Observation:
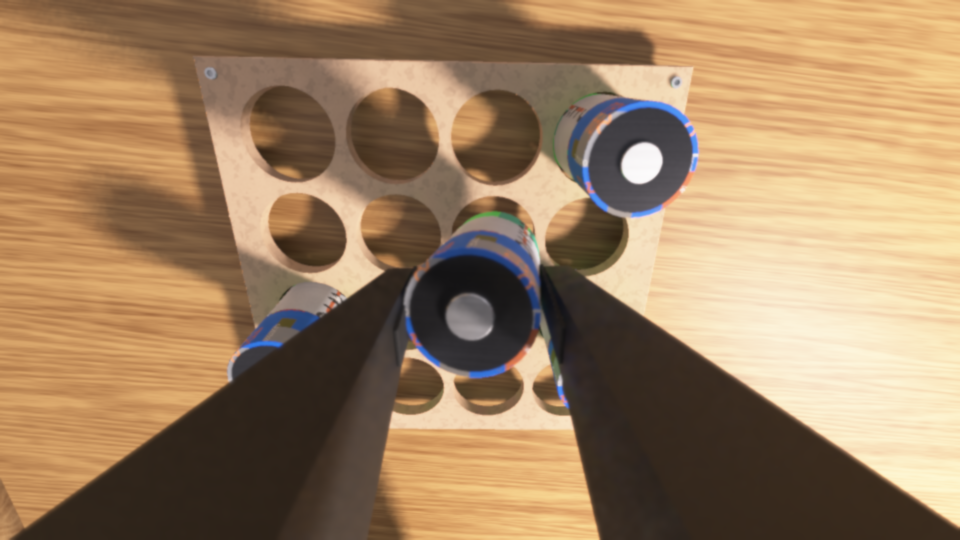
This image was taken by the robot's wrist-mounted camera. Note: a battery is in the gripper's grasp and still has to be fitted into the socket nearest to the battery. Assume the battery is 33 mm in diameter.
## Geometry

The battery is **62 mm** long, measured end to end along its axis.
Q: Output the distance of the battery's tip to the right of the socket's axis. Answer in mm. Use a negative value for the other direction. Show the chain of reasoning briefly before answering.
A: Leading end at (494, 255), socket at (493, 237)
Gap along the axis ≈ 20.4 mm
Pushed straight in, it lands at (492, 237)
Its miss has a component of 0.5 px left
Scale that way ≈ 2.41 px/mm
Offset = 0.5 / 2.41 = 0.2 mm
So: -0.2

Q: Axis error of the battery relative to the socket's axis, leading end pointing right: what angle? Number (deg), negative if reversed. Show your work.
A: Leading end at (494, 255)
50 mm back along its center line: (476, 300)
If it were straight, that would be at (502, 326)
The difference has a component of 22.5 px left
At about 3.79 px/mm, that's 22.5 / 3.79 = 5.9 mm
Its tail end leans asin(5.9 / 50) = 7° that way, so its leading end points right
So: 7

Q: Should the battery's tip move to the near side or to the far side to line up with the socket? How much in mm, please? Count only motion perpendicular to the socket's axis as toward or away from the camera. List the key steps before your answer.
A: Leading end at (494, 255), socket at (493, 237)
Gap along the axis ≈ 20.4 mm
Pushed straight in, it lands at (492, 237)
Its miss has a component of 0.2 px to the near side
Scale that way ≈ 2.27 px/mm
Offset = 0.2 / 2.27 = 0.1 mm
So: 0.1 mm to the far side

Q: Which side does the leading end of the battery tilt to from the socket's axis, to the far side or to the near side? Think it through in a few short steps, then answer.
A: Leading end at (494, 255)
50 mm back along its center line: (476, 300)
If it were straight, that would be at (502, 326)
The difference has a component of 27.0 px to the near side
At about 3.31 px/mm, that's 27.0 / 3.31 = 8.2 mm
Its tail end leans asin(8.2 / 50) = 9° that way, so its leading end points to the far side
So: far side
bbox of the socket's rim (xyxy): [451, 196, 535, 275]
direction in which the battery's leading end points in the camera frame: [0.13, -0.26, 0.96]
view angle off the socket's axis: 20°
